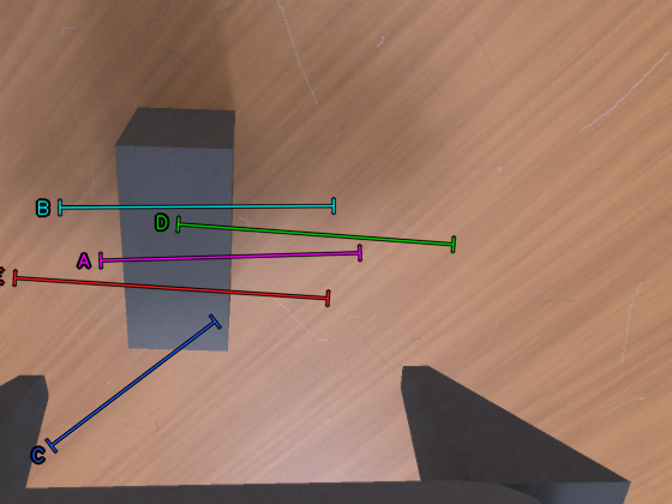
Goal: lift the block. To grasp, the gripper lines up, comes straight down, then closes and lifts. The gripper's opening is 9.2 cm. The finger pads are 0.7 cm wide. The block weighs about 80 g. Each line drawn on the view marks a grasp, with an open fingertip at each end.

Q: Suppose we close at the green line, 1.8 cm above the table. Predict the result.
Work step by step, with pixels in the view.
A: Open fingertips: [178, 224] and [453, 244]
Way in: a finger hits the block at [170, 264].
Answer: A finger hits the block on the way in.
